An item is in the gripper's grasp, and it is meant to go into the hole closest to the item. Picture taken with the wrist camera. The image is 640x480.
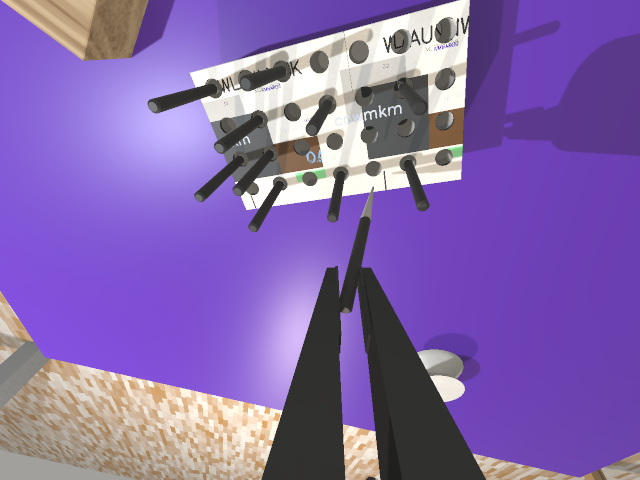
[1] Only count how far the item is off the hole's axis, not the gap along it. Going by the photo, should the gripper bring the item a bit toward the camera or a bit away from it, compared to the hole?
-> A bit toward the camera, 6.2 mm.
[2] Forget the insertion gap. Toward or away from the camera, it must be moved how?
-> Toward the camera
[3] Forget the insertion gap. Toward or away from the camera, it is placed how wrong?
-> Too far away from the camera
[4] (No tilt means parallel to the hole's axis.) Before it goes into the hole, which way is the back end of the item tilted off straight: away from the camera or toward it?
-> The back end is tilted 5° away from the camera.
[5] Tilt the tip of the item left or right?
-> Left
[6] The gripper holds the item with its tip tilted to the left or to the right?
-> The tip is tilted to the right.
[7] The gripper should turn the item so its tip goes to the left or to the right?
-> So the tip goes to the left.
